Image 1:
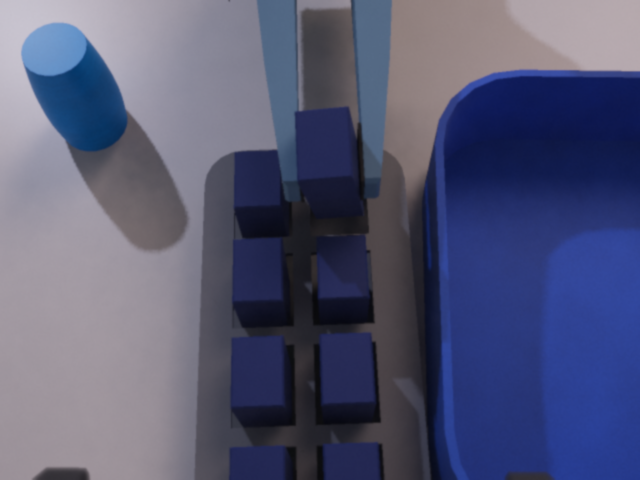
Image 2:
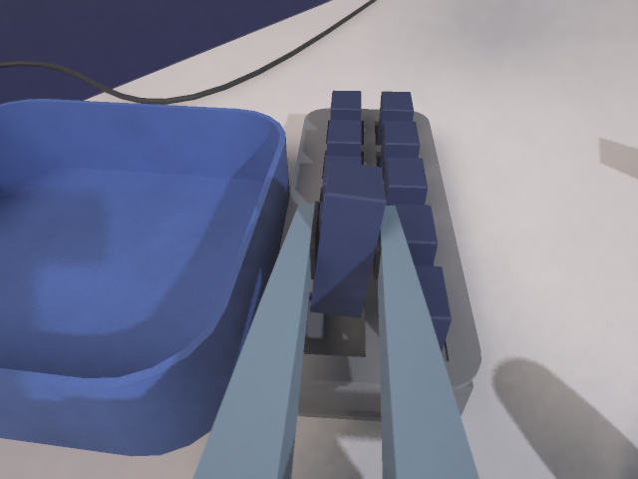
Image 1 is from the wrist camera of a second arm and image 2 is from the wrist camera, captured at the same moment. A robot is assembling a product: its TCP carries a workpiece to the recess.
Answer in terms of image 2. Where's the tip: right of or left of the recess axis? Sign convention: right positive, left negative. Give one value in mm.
0

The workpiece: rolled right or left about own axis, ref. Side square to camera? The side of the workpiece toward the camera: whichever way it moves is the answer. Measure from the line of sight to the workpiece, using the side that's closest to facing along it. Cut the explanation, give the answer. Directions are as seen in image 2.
Right

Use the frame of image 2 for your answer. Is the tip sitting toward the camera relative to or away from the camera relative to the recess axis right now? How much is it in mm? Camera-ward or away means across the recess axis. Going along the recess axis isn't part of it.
Away, 1 mm

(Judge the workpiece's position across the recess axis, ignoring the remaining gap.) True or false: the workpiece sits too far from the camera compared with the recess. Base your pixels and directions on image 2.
True

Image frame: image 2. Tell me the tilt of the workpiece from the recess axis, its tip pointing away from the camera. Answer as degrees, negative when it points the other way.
-10

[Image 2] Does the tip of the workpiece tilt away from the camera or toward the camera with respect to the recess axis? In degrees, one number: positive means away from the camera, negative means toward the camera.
-10

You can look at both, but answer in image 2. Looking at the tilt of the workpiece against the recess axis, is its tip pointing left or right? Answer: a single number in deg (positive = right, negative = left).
-7

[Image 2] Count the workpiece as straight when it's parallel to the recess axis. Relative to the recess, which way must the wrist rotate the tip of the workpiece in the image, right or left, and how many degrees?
Right, 7 degrees
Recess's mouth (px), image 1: (338, 200)
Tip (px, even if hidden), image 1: (338, 187)
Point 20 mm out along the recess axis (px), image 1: (338, 171)
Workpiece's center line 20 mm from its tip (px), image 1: (331, 166)
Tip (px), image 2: (336, 293)
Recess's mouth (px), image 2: (335, 322)
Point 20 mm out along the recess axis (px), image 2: (336, 280)
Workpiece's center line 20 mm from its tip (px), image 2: (345, 238)
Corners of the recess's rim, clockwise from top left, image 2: (309, 292), (365, 294), (365, 357), (302, 353)
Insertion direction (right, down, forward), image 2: [0.01, 0.73, 0.68]
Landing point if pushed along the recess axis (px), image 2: (335, 318)
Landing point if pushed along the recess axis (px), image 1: (338, 204)
